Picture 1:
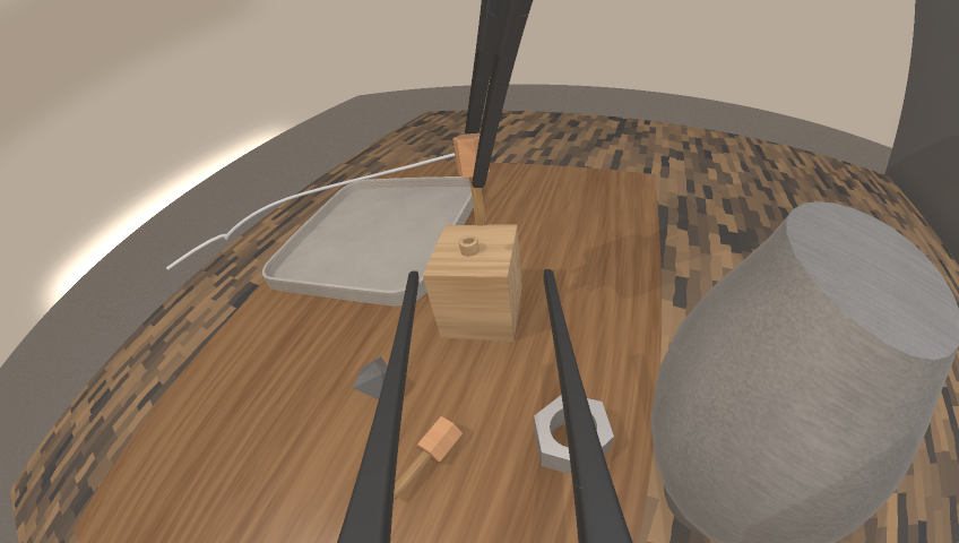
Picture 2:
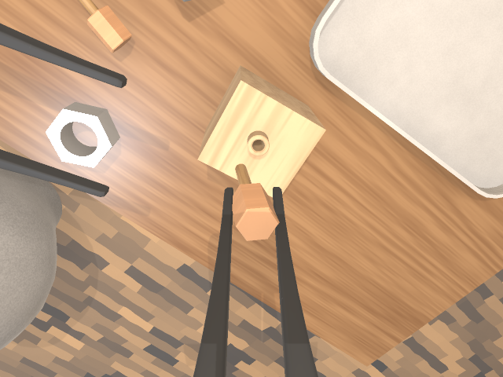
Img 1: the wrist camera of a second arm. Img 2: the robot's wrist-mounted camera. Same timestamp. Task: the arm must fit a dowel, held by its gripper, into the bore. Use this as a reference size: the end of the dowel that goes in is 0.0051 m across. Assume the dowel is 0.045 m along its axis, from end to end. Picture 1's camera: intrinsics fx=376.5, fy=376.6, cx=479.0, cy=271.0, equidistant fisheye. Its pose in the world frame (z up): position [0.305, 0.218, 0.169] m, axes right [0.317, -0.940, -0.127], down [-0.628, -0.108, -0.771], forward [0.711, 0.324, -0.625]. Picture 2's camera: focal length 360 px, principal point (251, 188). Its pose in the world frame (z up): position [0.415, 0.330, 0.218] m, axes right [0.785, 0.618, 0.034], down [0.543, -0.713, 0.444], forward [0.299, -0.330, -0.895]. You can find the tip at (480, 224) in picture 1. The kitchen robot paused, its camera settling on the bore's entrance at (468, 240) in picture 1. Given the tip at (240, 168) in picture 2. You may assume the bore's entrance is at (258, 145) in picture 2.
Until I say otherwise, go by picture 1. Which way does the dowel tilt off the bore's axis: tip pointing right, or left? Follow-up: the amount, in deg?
1° left
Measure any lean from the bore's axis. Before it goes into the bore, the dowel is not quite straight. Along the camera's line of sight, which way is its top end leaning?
Away from the camera
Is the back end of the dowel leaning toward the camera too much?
No
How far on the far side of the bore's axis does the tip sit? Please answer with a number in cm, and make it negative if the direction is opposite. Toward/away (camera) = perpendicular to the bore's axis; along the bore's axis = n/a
-0.70
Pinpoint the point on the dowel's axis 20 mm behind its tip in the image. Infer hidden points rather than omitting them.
(475, 186)
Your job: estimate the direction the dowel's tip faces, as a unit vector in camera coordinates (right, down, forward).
[0.13, 0.85, 0.52]
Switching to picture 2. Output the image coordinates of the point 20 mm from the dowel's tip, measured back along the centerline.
(247, 190)
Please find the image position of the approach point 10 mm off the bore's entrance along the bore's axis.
(259, 153)
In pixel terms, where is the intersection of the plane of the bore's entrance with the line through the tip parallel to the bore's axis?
(240, 157)
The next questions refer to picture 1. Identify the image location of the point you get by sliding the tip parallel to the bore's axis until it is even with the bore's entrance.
(484, 245)
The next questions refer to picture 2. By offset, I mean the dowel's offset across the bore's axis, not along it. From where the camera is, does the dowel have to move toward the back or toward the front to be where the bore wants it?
front
